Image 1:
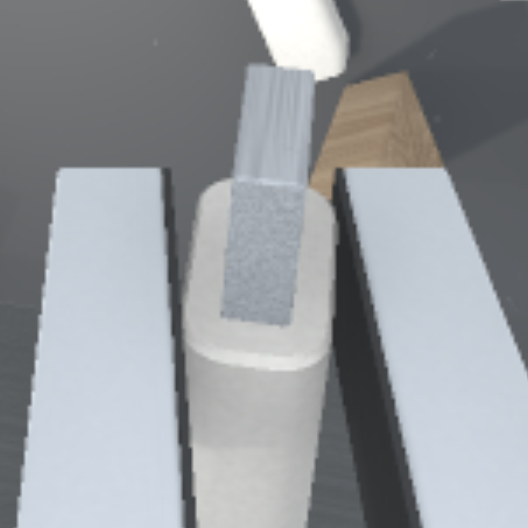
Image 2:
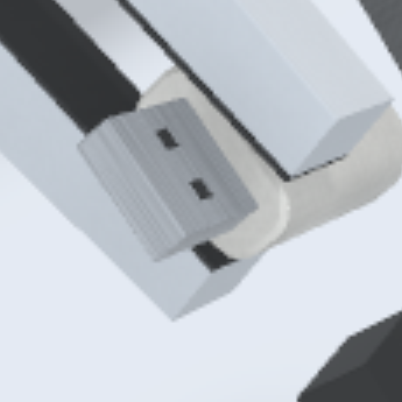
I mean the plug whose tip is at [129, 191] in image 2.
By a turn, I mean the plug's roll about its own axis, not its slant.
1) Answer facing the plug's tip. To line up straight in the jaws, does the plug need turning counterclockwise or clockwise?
counterclockwise
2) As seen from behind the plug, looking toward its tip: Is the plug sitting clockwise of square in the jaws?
no
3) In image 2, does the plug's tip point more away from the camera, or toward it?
toward
